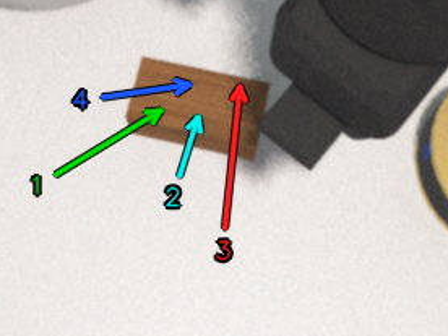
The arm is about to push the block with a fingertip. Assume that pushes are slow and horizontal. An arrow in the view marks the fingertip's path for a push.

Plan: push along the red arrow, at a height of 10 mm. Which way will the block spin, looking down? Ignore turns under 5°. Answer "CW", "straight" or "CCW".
CCW

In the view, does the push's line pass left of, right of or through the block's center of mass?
Right of it

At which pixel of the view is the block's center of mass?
[198, 109]

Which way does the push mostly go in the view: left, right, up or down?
up

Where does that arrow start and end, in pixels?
From [224, 228] to [240, 86]
